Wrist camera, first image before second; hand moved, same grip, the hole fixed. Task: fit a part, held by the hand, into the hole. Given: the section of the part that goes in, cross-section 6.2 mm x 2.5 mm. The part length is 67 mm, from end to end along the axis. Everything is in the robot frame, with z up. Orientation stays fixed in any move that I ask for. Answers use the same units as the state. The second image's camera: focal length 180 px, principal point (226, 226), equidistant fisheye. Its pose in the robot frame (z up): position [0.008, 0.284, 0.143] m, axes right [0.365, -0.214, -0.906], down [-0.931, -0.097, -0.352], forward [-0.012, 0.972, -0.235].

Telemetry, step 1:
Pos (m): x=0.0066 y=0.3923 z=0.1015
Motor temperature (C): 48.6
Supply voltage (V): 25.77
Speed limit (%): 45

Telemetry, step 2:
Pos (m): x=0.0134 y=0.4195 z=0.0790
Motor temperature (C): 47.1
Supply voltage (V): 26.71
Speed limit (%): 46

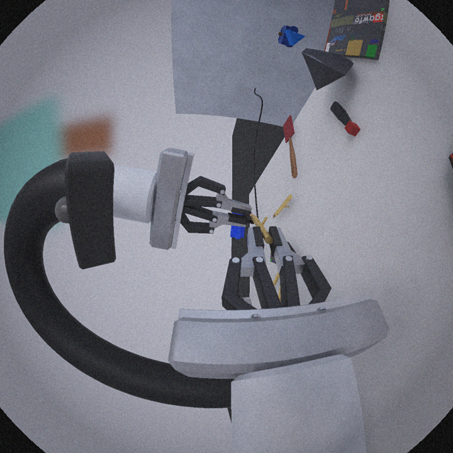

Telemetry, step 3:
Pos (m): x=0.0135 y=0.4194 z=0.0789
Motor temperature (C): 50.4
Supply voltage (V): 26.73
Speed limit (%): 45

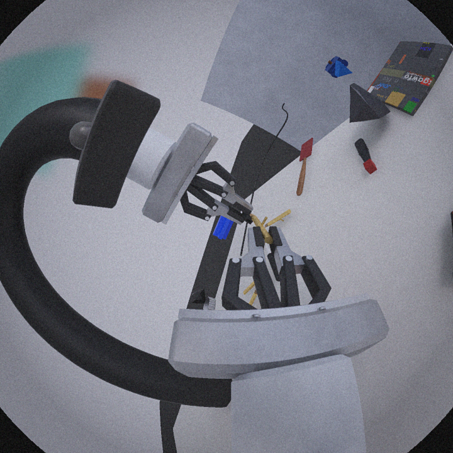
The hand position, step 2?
x=0.0134 y=0.4195 z=0.0790
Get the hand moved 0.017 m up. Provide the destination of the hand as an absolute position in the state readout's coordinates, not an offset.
x=0.0135 y=0.4194 z=0.0959
